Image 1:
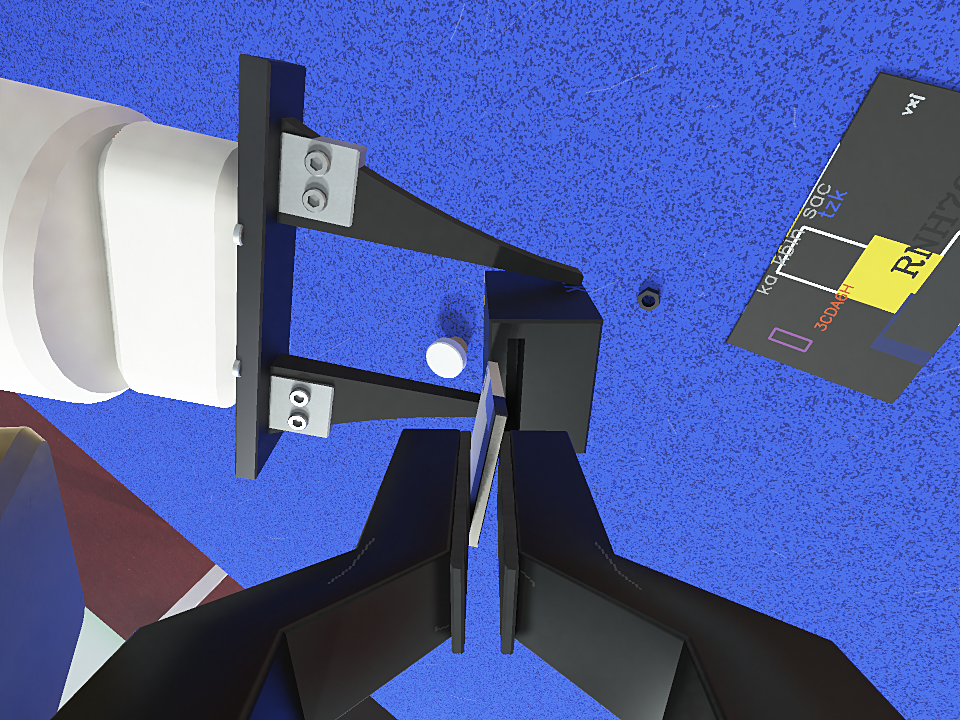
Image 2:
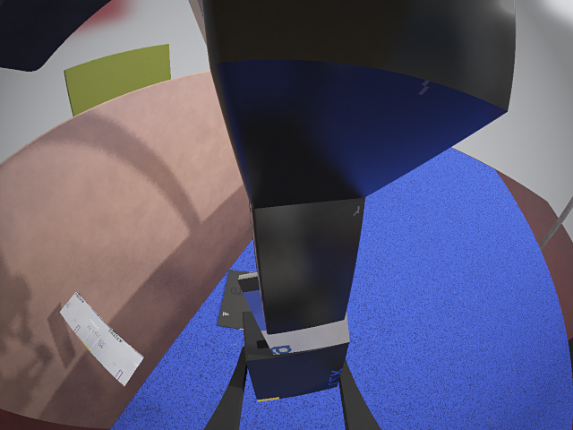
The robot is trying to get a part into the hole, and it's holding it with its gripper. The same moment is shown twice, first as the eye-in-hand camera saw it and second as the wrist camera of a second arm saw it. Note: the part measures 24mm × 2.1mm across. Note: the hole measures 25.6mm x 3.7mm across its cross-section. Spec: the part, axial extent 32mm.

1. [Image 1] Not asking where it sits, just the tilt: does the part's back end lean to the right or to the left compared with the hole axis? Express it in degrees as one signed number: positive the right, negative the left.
+1
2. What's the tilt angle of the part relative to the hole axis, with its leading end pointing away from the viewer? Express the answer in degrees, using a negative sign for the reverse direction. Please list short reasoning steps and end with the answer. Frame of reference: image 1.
If it were straight, the part would be seen about 33° from end-on
It's seen about 21° from end-on
Its back end leans 33 - 21 = 12° toward the viewer, so its leading end points away from the viewer
Answer: +12
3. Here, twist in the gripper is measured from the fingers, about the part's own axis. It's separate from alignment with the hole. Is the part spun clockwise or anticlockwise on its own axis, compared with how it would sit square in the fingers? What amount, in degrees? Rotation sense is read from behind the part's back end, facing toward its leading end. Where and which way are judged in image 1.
clockwise, 11 degrees
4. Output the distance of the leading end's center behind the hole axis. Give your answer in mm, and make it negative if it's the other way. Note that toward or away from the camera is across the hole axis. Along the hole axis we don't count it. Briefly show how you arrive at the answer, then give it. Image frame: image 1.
Image 1: leading end at (481, 413), hole at (513, 390)
Image 2: leading end at (311, 347), hole at (294, 339)
Let g be the gap along the axis, d the offset away from image 1's camera, and s the offset to the right in image 1
s ≈ -7.6 mm
In image 1 it looks 3.9 mm out along the axis: 0.51 g + 0.86 d + 0.05 s = 3.9
In image 2 it looks 5.2 mm across the axis (right is positive): 0.95 d - 0.32 s = 5.2
Solving: g = 3.5 mm, d = 2.9 mm
Answer: +2.9
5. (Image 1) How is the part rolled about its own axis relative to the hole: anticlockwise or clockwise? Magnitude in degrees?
clockwise, 11 degrees
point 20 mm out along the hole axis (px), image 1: (521, 444)
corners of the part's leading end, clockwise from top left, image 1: (488, 360), (497, 362), (475, 462), (466, 461)
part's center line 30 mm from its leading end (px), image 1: (485, 477)
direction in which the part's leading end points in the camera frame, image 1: [-0.02, -0.26, 0.97]
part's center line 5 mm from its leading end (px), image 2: (308, 338)
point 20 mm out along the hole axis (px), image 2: (294, 296)
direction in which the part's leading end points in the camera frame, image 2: [0.23, 0.90, 0.37]
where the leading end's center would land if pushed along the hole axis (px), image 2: (310, 353)
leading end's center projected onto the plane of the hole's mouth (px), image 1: (481, 404)
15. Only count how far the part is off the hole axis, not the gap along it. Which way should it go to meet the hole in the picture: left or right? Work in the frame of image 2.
Left
